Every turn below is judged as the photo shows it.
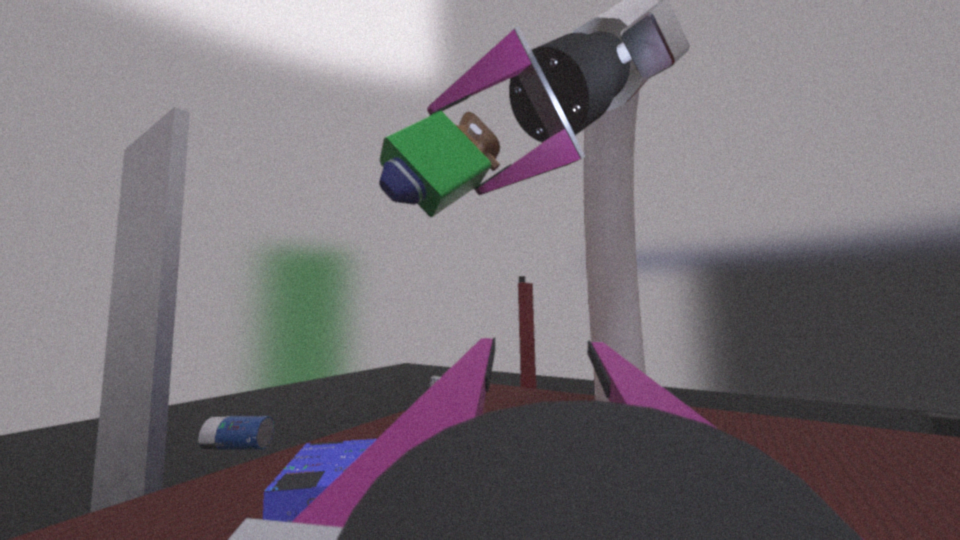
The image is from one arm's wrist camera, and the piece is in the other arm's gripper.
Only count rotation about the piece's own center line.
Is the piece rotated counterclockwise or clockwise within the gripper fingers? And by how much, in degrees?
counterclockwise, 20°
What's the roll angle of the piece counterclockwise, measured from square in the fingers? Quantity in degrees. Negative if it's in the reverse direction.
20
